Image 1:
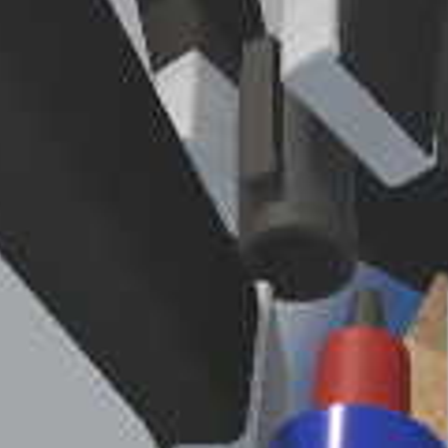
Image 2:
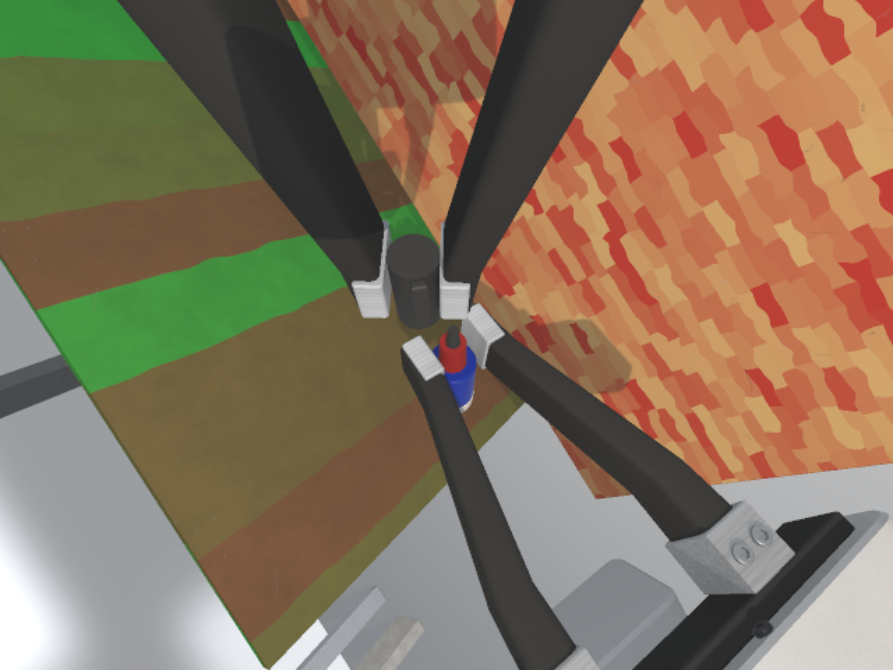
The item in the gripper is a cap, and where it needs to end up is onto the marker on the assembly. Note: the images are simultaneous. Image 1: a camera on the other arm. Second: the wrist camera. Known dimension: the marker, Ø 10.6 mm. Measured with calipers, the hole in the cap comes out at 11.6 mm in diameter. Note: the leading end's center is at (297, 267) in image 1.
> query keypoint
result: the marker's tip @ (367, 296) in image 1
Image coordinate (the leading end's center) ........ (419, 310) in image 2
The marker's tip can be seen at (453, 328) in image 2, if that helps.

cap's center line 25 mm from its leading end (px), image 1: (294, 108)
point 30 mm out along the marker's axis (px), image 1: (378, 112)
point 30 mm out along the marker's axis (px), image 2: (455, 269)
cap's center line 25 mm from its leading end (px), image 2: (414, 264)
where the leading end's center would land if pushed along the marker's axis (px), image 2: (420, 328)
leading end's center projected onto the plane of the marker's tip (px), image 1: (290, 335)
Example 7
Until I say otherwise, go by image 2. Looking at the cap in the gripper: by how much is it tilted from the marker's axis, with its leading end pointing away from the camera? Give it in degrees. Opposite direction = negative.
7
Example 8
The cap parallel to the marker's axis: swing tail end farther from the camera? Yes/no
yes
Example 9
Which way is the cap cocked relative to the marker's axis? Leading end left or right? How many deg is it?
right, 1 degree
